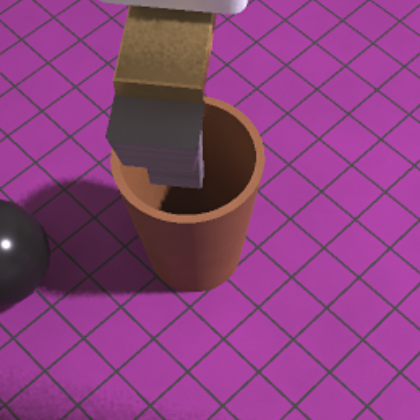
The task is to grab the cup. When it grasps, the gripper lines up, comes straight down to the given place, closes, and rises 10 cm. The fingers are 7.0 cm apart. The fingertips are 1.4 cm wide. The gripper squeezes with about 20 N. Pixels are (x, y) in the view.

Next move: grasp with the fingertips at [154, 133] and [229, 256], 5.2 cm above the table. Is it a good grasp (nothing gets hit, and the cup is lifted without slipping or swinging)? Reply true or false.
true
